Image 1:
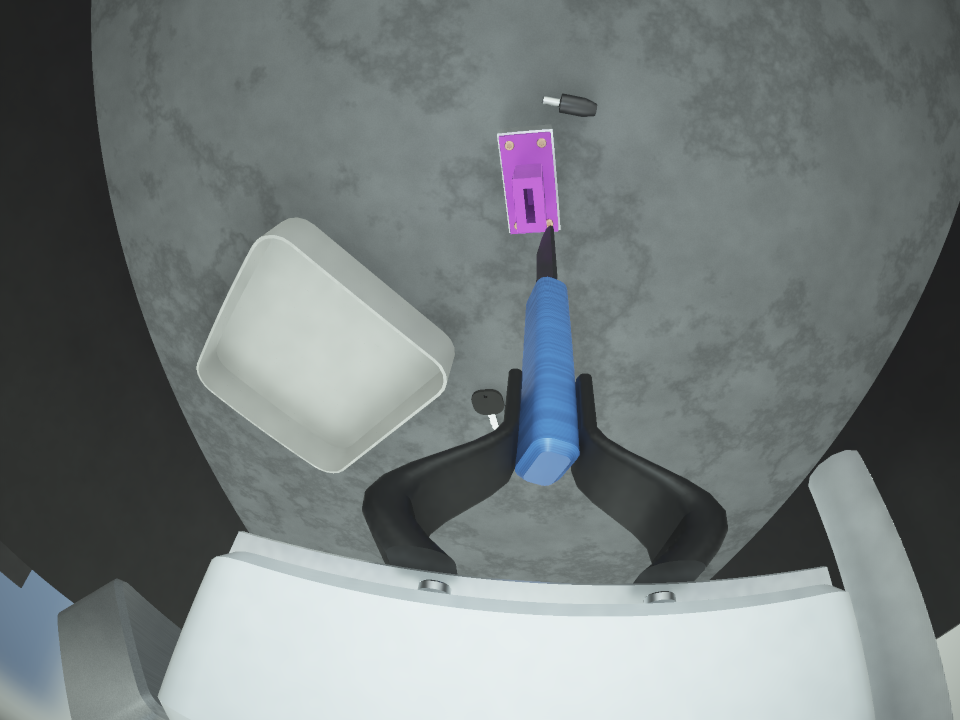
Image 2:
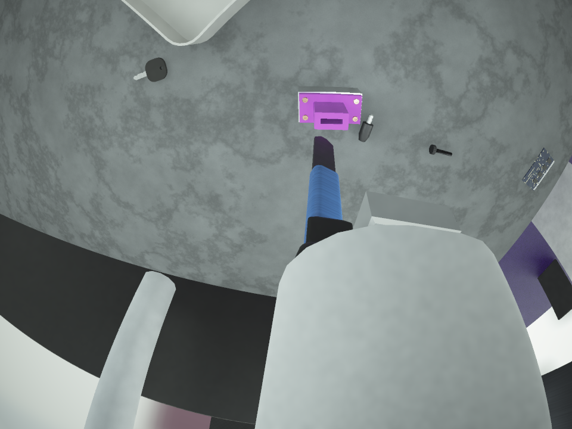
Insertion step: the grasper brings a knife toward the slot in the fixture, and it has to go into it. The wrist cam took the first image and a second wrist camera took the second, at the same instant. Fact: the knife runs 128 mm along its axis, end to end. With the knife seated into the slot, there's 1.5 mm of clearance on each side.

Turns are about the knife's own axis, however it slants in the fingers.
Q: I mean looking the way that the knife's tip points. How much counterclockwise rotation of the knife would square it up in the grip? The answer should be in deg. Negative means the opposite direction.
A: 19
